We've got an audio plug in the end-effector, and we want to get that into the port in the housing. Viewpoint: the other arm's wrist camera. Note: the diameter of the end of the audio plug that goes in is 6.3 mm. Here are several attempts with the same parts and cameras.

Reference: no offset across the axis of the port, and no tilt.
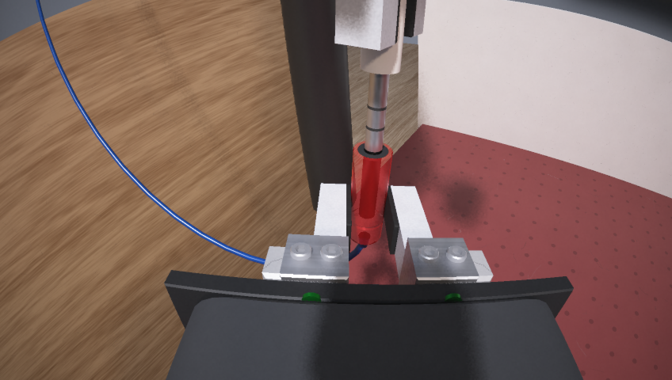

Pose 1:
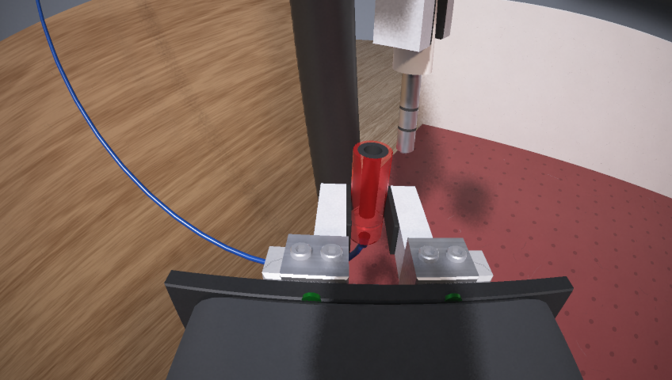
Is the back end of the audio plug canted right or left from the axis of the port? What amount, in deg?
2° left
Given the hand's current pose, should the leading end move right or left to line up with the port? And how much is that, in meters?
0.0112 m left
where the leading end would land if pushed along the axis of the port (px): (404,151)
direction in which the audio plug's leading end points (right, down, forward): [0.01, 0.81, 0.59]

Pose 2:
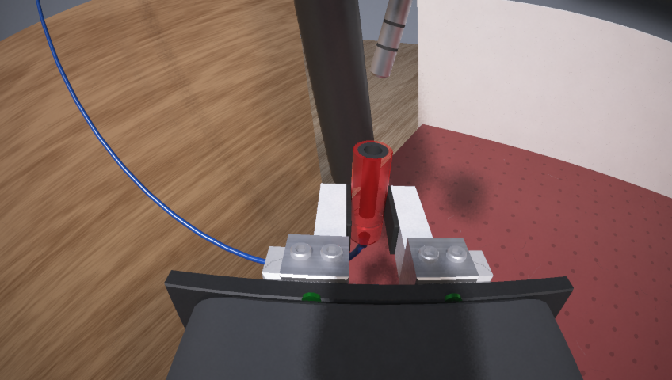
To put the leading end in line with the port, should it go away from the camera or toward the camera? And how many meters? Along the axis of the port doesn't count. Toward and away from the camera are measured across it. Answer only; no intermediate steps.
0.0037 m away
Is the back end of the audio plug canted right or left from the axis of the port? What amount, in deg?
11° right
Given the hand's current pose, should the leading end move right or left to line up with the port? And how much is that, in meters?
0.0002 m right
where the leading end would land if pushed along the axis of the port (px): (372,155)
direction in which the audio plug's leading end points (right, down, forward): [-0.21, 0.76, 0.61]

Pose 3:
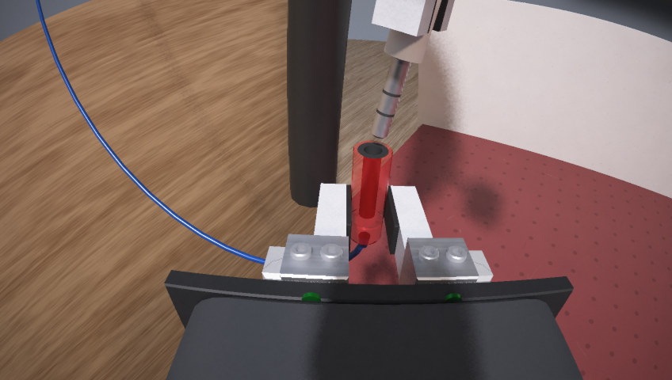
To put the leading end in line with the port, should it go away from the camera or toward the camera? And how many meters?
0.0032 m toward
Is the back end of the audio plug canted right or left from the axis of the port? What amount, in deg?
11° right
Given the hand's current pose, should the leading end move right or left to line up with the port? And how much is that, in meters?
0.0013 m left
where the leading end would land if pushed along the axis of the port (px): (377,146)
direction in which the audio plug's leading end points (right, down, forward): [-0.21, 0.77, 0.60]

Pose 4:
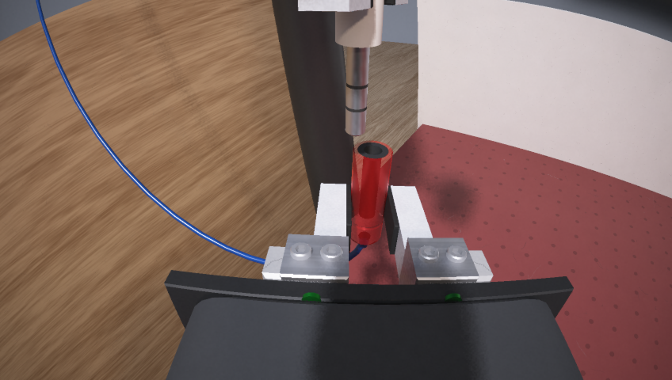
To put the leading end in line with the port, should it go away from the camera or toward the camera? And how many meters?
0.0081 m away
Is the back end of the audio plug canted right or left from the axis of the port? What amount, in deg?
1° left
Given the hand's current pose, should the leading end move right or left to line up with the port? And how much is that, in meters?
0.0064 m right
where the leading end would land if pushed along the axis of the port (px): (353,161)
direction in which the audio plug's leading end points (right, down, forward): [0.00, 0.74, 0.67]

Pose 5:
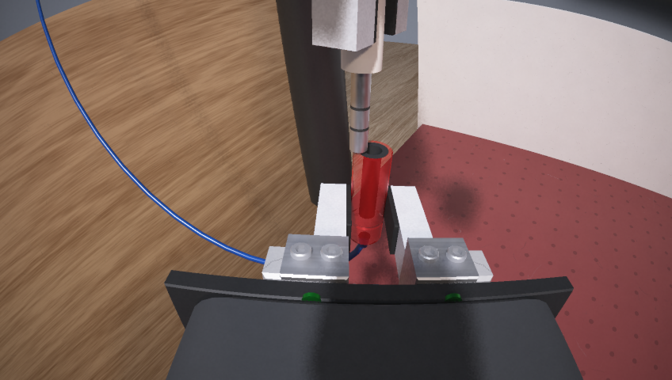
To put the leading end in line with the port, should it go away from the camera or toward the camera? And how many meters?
0.0016 m away
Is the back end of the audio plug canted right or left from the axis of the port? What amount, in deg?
1° left
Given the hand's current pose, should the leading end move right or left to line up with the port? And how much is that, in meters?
0.0052 m right
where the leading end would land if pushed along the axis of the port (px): (358,151)
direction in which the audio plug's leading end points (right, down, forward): [0.00, 0.80, 0.60]

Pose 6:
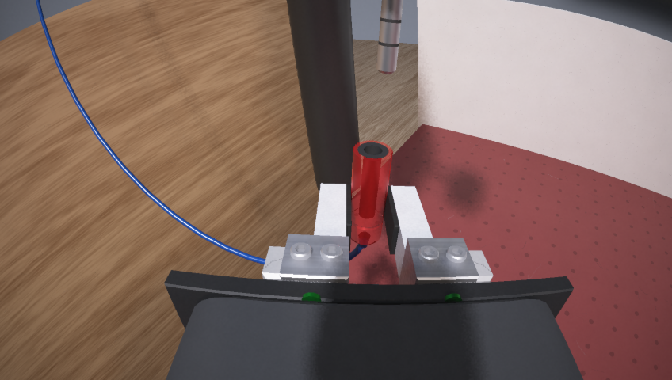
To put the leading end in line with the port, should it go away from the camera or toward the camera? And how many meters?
0.0017 m toward
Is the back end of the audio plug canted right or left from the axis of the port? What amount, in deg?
1° right
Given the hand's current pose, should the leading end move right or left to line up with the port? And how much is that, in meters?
0.0019 m left
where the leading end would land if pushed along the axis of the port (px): (378,148)
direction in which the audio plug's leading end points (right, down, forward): [-0.04, 0.80, 0.59]
